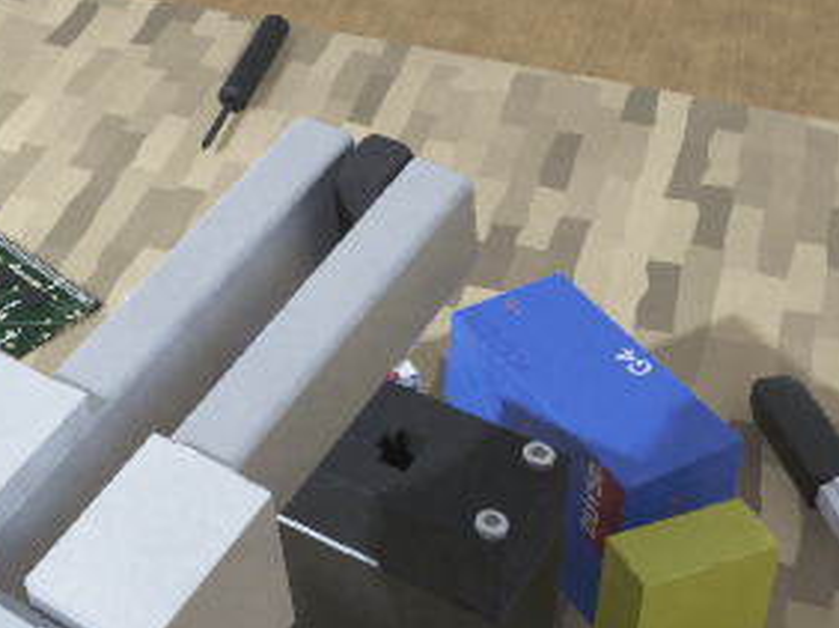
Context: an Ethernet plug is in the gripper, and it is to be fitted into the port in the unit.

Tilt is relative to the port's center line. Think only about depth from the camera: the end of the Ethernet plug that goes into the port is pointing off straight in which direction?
Away from the camera
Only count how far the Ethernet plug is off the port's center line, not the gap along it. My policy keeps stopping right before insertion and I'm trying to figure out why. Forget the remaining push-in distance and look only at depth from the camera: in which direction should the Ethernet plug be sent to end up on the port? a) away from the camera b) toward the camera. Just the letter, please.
a
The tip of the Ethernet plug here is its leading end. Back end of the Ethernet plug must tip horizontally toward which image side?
Right
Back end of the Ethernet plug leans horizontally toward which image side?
Left
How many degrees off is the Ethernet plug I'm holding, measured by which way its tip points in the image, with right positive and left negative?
6°
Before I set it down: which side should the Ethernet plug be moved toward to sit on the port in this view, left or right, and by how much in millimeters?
Right, 3 millimeters
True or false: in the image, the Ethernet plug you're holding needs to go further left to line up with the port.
False
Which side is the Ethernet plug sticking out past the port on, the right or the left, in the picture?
left
